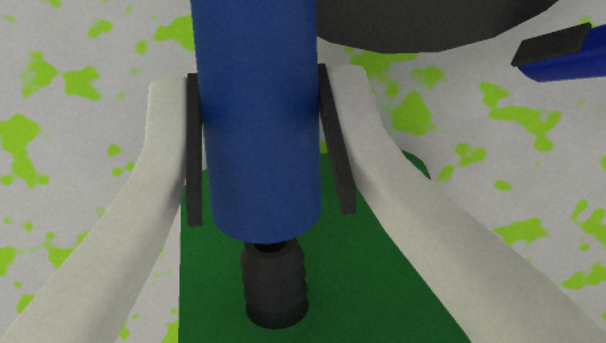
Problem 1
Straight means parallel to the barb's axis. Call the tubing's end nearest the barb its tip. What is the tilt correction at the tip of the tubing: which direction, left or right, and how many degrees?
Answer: Right, 2°

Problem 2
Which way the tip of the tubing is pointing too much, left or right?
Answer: It points too much to the left.

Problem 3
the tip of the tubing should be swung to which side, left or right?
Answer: right

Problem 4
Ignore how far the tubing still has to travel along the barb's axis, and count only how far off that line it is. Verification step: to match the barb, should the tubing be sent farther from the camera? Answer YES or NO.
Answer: YES
